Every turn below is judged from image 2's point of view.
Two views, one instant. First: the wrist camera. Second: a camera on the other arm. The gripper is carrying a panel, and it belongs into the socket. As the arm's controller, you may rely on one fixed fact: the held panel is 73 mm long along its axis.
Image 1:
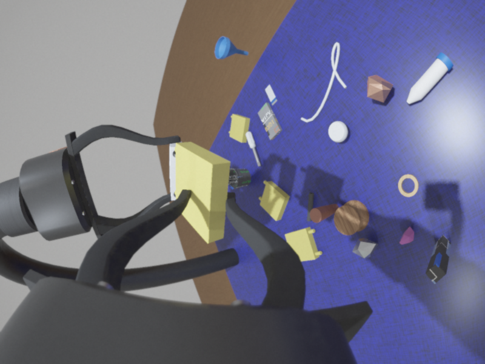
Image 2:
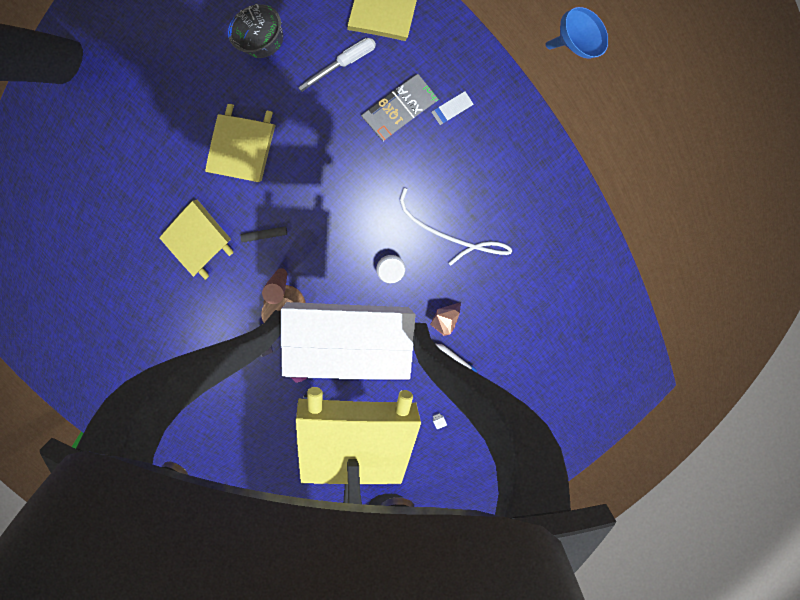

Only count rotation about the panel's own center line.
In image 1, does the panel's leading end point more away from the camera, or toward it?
Away
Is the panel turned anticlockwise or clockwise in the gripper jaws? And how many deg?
Anticlockwise, 2 degrees
